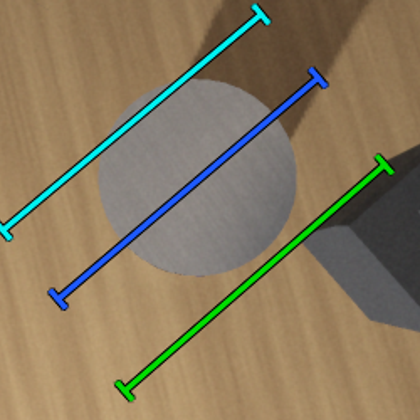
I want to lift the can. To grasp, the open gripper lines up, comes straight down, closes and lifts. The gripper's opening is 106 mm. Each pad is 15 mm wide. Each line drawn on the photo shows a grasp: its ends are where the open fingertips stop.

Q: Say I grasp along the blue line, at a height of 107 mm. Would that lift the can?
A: Yes
